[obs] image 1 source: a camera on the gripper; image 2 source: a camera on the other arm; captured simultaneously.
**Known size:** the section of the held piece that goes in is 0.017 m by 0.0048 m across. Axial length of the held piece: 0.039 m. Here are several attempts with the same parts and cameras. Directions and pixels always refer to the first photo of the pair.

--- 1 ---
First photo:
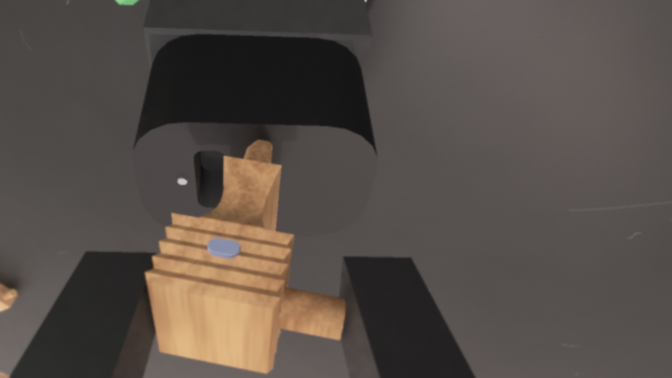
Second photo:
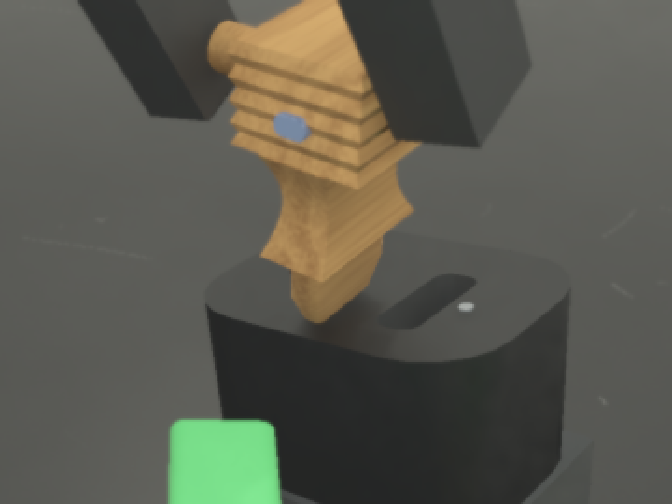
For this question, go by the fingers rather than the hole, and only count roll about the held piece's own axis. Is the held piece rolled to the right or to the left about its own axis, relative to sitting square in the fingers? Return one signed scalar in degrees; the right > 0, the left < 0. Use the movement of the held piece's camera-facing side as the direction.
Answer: 1

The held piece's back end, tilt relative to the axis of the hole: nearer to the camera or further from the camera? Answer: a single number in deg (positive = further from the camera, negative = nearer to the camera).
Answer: -6

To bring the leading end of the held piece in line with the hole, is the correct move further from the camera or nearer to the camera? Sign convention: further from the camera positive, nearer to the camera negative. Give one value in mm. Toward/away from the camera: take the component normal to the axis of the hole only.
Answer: 7

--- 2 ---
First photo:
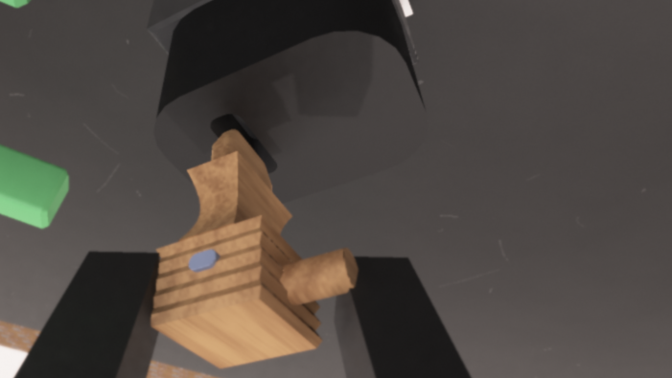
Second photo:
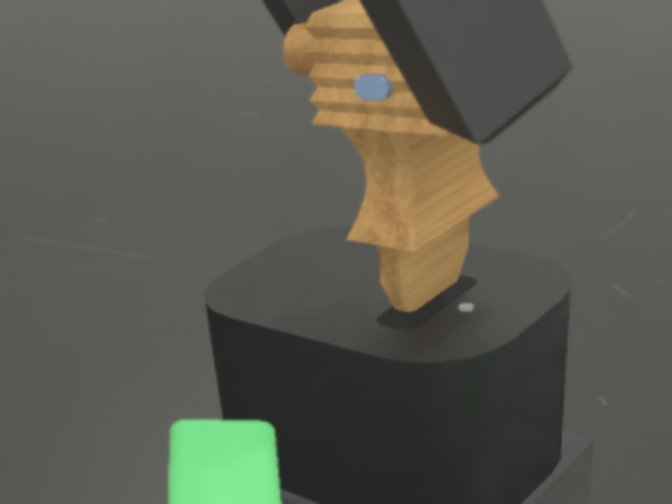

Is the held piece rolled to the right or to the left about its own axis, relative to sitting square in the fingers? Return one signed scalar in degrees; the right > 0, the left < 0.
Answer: -30

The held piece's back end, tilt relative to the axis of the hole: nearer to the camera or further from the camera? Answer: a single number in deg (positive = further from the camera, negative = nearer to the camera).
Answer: 0

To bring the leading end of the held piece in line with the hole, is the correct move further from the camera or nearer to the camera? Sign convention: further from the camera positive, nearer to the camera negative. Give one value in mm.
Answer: 0

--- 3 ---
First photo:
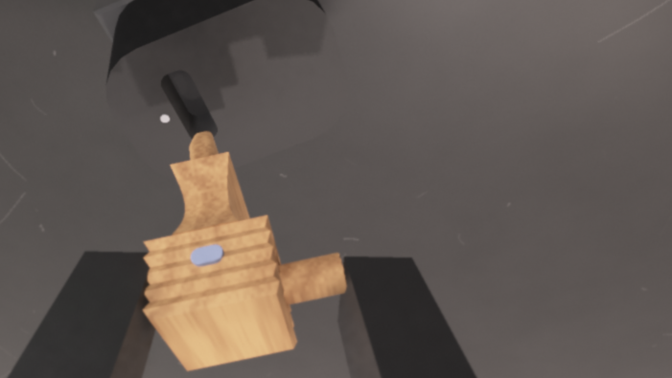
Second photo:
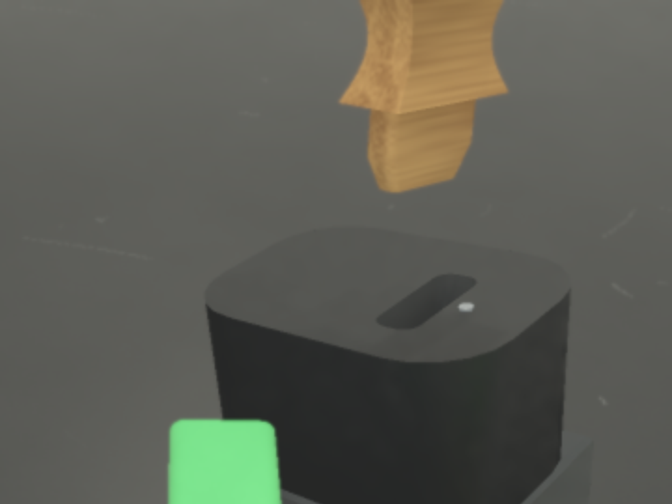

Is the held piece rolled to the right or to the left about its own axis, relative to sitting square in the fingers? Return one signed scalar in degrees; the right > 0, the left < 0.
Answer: -12

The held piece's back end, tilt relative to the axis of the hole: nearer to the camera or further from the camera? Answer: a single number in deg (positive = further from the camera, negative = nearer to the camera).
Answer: 8

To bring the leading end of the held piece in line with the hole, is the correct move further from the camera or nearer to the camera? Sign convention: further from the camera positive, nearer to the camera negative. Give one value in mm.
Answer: -1
